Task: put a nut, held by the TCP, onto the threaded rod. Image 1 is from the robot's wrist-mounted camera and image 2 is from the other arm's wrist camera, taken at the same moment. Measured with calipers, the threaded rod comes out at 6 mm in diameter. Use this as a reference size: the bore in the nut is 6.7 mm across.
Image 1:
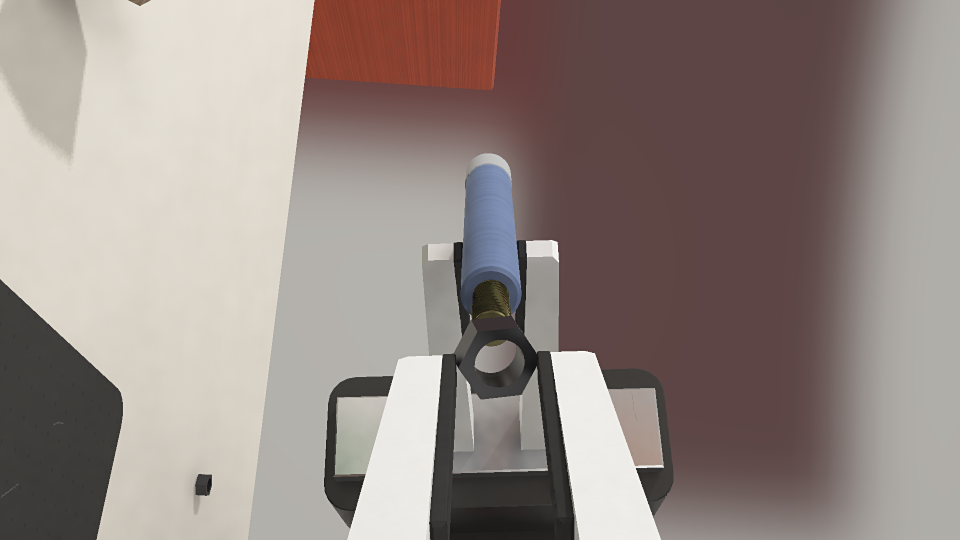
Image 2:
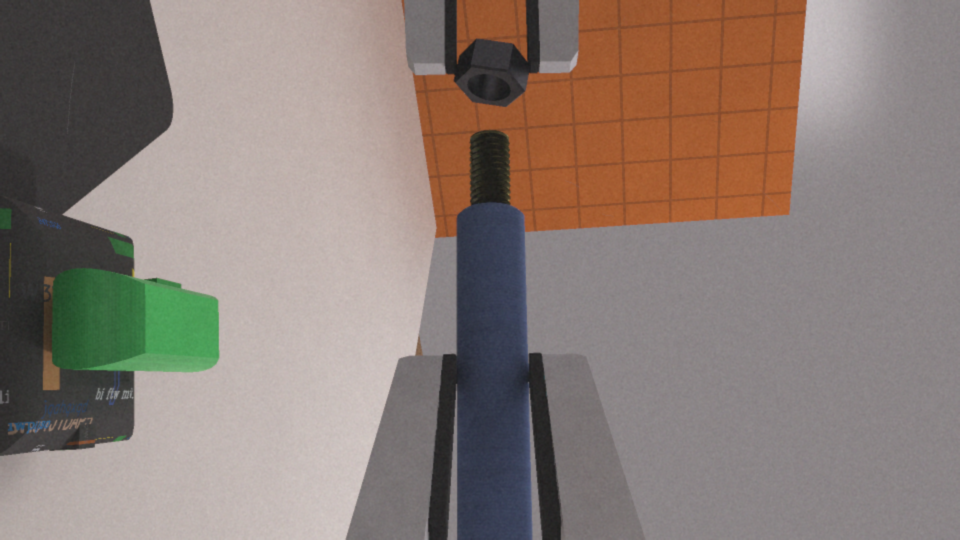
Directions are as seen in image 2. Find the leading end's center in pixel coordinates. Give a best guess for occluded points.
[488, 87]
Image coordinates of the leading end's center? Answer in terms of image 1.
[492, 350]
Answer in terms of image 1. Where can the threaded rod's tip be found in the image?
[491, 329]
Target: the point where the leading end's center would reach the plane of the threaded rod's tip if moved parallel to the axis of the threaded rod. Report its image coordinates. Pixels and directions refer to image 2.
[489, 142]
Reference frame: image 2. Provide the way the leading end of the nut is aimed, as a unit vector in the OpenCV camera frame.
[-0.18, 0.90, -0.41]
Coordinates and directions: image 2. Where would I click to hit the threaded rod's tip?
[489, 138]
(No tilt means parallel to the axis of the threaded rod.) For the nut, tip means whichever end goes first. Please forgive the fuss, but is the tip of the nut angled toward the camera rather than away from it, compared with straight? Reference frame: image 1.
No
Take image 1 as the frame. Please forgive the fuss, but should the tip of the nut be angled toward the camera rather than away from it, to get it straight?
Yes
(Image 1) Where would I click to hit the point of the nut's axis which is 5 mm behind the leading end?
[499, 363]
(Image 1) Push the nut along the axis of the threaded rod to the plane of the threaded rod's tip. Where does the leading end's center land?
[491, 321]
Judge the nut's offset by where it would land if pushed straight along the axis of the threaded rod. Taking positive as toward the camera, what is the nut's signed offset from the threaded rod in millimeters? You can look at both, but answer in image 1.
+1.3 mm
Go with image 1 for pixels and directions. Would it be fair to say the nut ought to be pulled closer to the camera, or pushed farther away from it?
pushed
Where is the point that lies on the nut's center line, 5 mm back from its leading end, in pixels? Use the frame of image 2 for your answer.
[494, 61]
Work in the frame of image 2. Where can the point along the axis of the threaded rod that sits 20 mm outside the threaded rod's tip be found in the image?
[487, 20]
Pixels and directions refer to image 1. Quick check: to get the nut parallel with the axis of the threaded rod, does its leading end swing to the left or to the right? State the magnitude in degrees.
right, 11 degrees
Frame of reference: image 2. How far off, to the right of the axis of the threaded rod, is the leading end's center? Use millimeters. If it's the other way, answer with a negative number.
0.0
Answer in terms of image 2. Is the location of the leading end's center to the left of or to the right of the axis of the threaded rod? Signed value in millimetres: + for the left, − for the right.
0.0
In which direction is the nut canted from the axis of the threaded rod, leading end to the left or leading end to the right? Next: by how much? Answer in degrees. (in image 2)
left, 11 degrees
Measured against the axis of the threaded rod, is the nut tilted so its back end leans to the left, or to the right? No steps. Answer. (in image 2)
right
